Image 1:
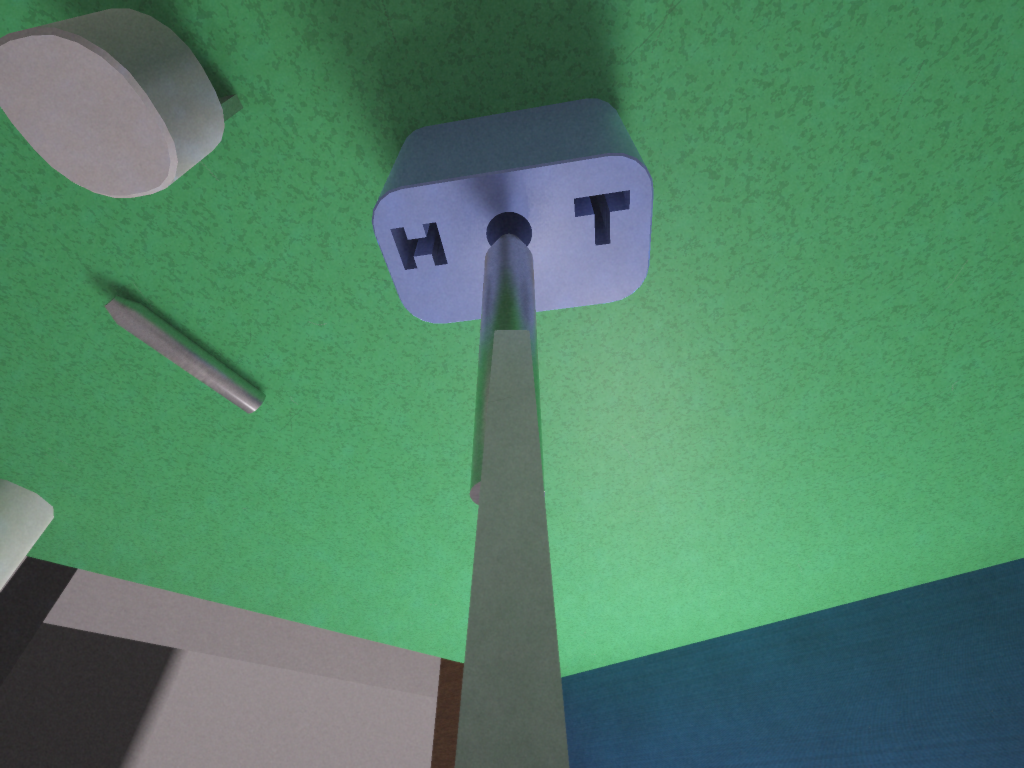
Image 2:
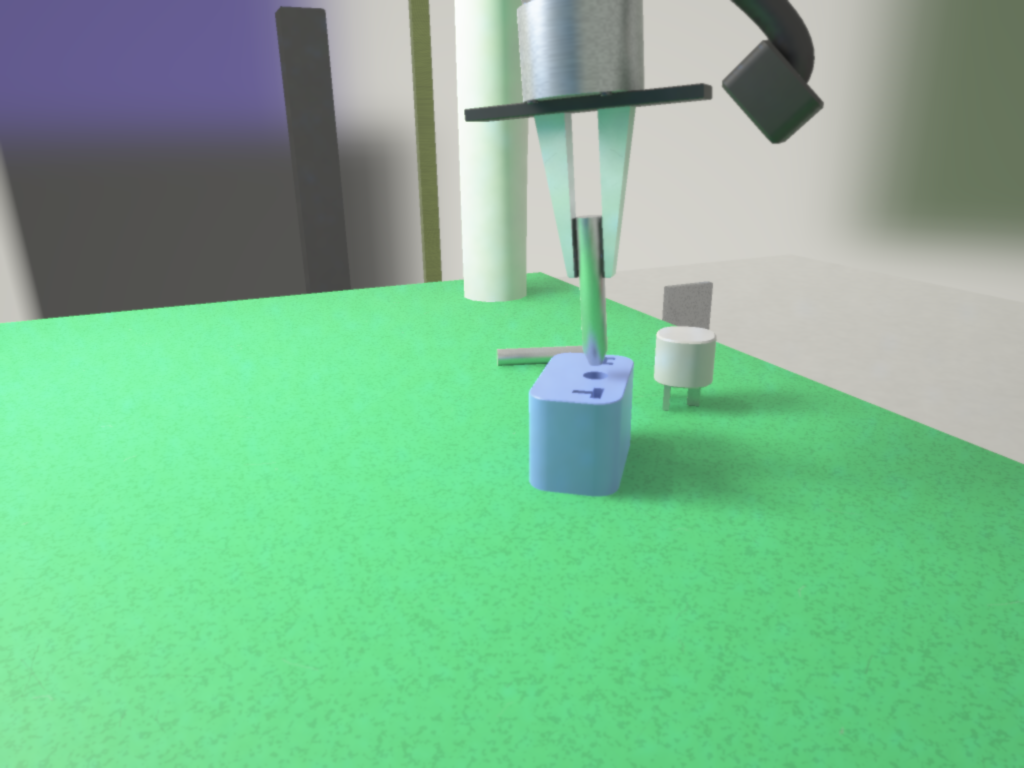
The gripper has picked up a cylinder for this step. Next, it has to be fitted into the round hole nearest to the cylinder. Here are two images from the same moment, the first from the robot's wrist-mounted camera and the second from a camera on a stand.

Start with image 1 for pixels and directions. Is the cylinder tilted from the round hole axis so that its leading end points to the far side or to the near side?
Near side
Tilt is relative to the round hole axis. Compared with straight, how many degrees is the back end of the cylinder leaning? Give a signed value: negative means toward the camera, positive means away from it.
+4°
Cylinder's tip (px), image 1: (509, 244)
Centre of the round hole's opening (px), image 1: (509, 234)
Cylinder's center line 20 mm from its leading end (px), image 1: (508, 290)
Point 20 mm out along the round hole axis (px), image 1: (509, 272)
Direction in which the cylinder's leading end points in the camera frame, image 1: [0.00, -0.76, 0.65]
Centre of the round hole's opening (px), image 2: (595, 375)
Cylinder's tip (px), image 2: (595, 364)
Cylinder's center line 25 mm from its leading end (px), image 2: (593, 317)
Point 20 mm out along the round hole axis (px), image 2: (596, 338)
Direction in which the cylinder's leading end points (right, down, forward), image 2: [0.08, 0.94, 0.32]
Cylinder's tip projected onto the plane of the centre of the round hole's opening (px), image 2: (595, 375)
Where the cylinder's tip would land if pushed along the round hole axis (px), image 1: (509, 233)
